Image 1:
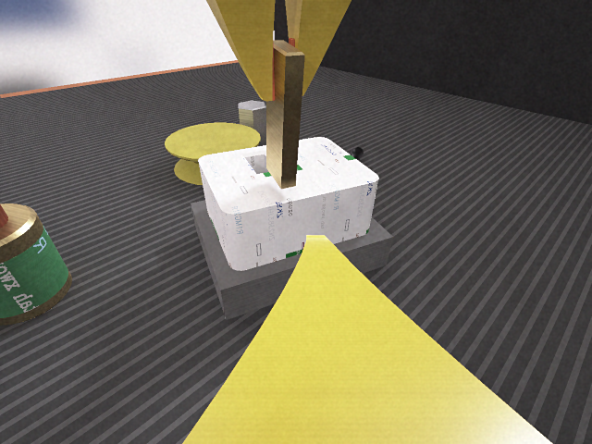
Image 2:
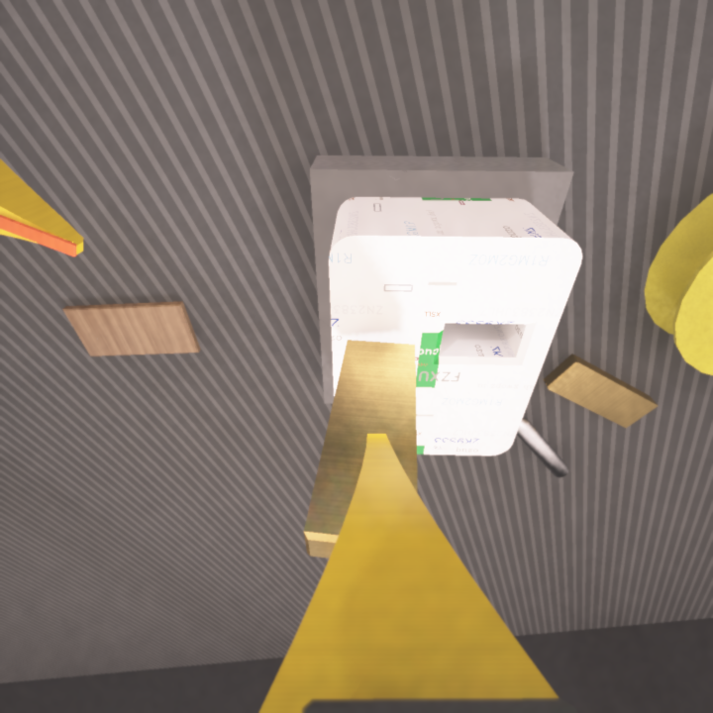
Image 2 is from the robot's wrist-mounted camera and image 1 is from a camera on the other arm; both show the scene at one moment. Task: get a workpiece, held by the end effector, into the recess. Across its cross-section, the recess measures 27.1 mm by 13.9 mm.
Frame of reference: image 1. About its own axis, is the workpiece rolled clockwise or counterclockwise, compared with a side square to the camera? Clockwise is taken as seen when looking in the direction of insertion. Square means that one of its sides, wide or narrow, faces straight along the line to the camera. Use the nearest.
Counterclockwise

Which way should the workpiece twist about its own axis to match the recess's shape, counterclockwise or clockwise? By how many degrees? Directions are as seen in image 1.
0.0°

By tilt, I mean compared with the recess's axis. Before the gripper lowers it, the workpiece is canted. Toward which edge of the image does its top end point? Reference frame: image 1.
Right

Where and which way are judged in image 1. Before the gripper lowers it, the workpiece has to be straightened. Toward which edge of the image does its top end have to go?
Left

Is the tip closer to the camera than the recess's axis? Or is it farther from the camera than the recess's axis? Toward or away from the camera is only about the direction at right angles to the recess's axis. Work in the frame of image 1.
Closer

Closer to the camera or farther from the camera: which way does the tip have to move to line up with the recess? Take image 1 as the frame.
Farther

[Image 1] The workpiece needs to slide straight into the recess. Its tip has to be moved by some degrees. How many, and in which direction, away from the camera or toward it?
4.8 degrees, toward the camera.

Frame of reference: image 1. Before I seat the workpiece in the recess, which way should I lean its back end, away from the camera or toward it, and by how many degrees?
Away from the camera, by 4.8 degrees.

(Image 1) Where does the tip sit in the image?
(280, 178)

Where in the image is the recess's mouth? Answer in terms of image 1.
(260, 161)

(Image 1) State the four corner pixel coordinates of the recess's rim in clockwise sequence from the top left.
(244, 154), (264, 151), (278, 168), (257, 172)

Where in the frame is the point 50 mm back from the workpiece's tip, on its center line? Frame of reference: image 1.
(283, 84)

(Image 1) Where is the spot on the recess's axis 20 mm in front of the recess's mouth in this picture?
(259, 130)

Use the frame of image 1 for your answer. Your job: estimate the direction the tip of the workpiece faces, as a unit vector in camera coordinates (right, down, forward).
[-0.06, 0.75, 0.66]

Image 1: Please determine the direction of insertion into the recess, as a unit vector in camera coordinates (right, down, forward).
[-0.01, 0.80, 0.59]

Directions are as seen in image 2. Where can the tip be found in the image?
(380, 350)

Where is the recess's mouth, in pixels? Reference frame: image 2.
(482, 344)

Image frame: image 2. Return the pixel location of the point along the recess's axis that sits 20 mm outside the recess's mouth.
(499, 383)

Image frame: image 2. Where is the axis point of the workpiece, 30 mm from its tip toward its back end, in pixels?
(373, 418)

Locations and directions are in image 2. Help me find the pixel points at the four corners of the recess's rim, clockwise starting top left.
(445, 326), (528, 327), (517, 361), (439, 359)

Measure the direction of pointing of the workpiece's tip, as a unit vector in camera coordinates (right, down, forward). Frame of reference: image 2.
[0.11, -0.61, 0.79]

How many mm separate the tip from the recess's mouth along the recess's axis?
5.3 mm

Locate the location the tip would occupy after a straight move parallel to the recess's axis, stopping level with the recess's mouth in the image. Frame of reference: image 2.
(380, 341)

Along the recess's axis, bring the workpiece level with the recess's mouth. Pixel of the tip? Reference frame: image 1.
(280, 186)
